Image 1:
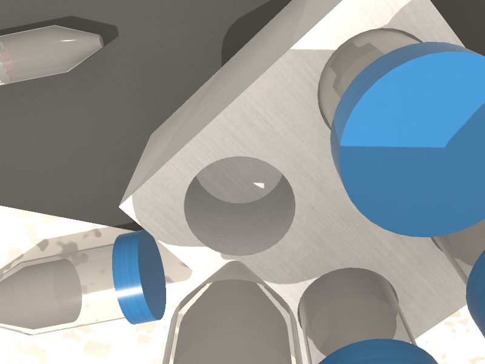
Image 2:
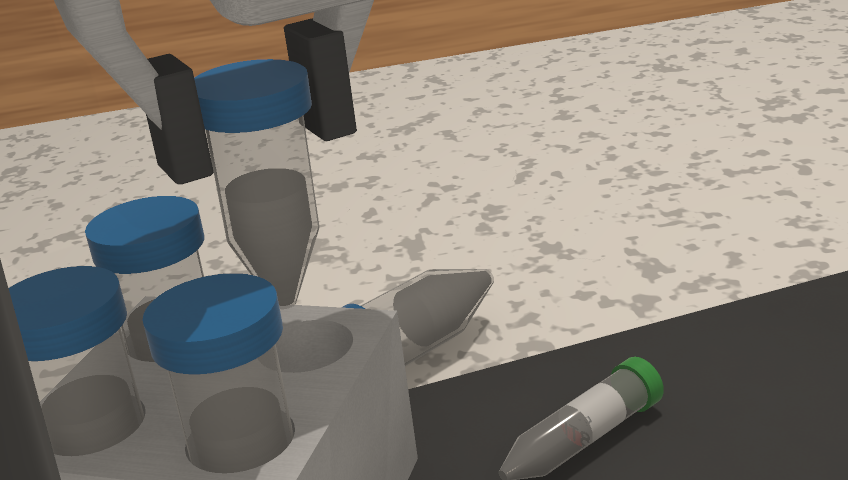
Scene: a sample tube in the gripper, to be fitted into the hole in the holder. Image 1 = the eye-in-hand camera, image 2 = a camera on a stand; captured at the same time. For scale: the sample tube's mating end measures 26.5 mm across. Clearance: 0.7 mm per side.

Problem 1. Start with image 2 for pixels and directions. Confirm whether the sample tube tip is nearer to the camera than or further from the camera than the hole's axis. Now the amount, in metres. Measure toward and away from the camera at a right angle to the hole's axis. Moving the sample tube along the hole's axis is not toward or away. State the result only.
further, 0.0138 m

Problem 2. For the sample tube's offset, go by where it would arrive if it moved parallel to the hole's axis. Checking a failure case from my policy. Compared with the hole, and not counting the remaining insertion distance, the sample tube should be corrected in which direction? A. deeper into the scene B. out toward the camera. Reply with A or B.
B

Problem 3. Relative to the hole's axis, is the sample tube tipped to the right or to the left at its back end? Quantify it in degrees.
right, 1°

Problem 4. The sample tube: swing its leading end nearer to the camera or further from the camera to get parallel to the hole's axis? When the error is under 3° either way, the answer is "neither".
neither
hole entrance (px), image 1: [239, 208]
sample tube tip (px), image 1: [235, 272]
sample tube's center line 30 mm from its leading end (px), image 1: [233, 354]
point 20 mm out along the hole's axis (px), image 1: [240, 250]
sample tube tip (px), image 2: [285, 303]
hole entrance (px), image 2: [304, 345]
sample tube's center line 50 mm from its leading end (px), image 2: [258, 146]
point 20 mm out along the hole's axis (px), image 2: [293, 284]
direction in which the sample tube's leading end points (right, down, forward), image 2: [0.08, 0.88, 0.47]
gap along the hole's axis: 0.0071 m
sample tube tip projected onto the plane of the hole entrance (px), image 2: [289, 324]
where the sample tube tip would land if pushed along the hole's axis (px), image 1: [235, 256]

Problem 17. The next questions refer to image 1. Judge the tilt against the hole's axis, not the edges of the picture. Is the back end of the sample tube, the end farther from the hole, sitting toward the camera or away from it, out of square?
Toward the camera
